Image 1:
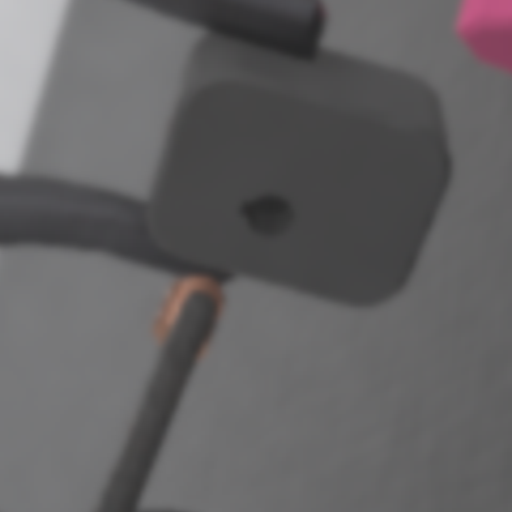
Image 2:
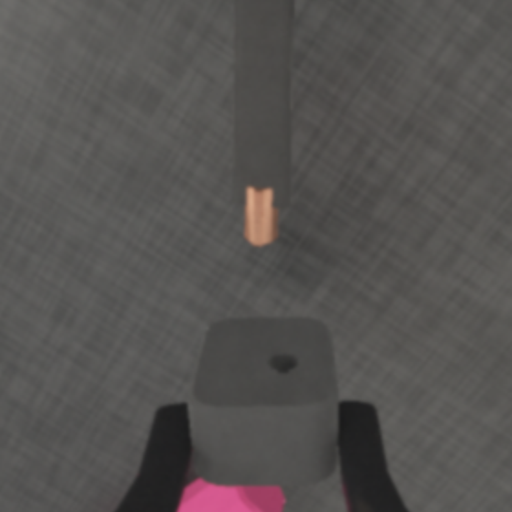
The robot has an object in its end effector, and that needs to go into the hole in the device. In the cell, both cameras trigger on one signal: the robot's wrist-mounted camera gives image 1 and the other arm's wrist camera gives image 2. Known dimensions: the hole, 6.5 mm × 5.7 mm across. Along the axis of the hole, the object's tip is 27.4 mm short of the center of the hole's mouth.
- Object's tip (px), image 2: (261, 236)
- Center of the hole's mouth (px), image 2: (283, 362)
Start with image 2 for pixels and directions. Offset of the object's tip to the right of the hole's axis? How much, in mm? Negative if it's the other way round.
-3.0
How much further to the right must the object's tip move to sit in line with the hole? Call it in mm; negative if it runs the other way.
3.0
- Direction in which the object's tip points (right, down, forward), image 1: [0.26, -0.47, 0.84]
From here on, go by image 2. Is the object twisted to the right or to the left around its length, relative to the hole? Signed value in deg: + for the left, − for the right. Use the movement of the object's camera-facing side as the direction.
8
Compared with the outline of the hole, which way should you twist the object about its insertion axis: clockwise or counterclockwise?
Twist it counterclockwise.
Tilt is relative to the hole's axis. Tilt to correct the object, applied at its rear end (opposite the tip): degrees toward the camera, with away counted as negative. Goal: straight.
-8°
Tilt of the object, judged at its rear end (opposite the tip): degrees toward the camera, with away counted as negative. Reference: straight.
8°
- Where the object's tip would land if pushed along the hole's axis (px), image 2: (267, 385)
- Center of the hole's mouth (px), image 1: (269, 216)
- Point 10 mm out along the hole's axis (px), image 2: (282, 313)
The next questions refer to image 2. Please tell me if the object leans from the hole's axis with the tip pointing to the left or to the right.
Left
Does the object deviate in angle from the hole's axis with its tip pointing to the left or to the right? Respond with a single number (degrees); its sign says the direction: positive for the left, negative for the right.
3
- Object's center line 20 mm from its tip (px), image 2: (262, 109)
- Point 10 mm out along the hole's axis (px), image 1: (267, 256)
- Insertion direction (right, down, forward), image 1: [0.11, -0.47, 0.88]
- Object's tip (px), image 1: (202, 296)
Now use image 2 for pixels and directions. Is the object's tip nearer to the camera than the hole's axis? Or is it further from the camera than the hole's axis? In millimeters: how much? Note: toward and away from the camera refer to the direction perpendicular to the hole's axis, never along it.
7.3 mm nearer
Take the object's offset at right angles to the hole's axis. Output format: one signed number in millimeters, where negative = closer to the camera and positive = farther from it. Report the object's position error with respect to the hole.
-7.3
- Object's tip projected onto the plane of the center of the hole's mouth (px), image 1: (216, 179)
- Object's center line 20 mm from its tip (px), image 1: (156, 407)
